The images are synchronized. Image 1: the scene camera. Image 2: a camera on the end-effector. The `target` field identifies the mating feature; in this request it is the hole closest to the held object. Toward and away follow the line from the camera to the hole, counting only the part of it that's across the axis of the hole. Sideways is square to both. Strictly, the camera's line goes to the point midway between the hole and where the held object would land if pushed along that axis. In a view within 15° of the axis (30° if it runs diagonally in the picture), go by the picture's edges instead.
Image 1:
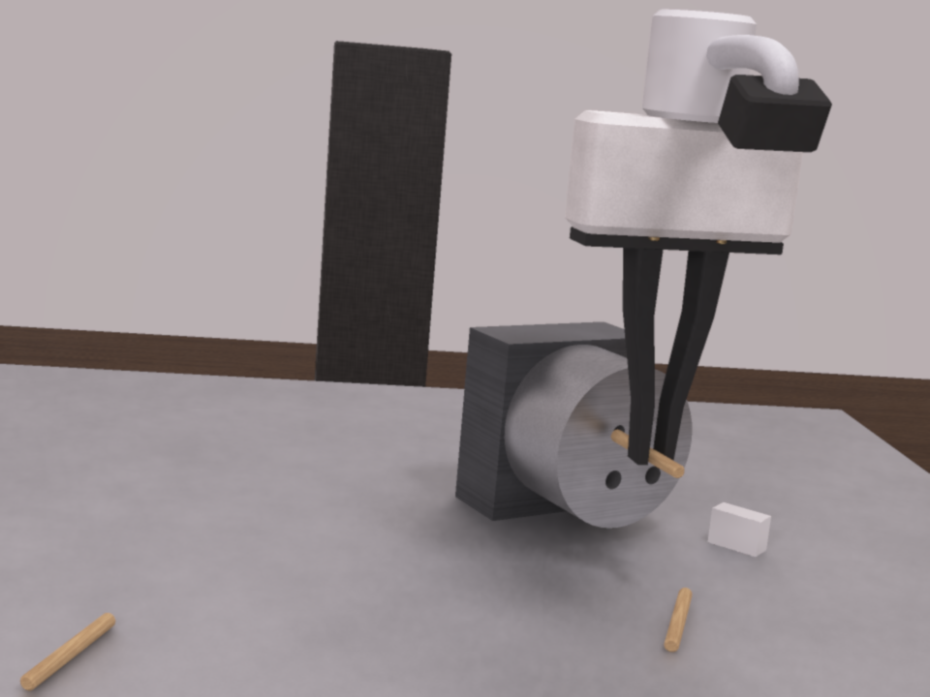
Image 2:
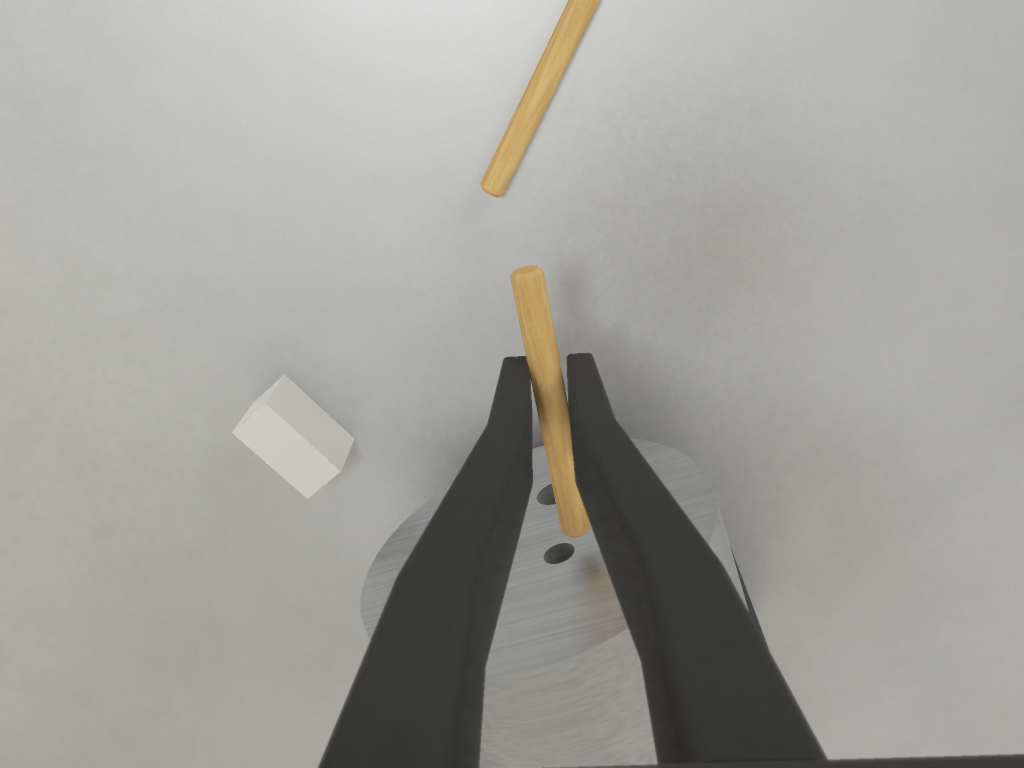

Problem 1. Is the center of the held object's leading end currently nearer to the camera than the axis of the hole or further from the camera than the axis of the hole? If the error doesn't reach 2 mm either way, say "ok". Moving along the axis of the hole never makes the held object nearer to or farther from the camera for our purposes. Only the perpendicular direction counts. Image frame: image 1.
nearer
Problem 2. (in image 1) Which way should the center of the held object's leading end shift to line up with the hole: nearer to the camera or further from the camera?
further
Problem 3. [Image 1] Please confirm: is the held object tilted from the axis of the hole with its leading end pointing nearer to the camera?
no
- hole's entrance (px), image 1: (619, 431)
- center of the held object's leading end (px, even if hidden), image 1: (615, 435)
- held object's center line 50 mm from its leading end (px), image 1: (666, 464)
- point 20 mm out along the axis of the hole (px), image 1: (642, 443)
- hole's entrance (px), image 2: (559, 553)
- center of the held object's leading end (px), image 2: (576, 531)
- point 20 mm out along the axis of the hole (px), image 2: (531, 481)
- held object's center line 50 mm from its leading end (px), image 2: (536, 326)
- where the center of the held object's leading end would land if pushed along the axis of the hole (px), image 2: (582, 547)
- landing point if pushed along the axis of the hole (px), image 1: (610, 432)
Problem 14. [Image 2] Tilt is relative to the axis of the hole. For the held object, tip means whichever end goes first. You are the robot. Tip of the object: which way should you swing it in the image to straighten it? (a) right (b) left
a
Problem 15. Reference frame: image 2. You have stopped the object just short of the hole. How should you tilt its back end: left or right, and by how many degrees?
Left, 8°
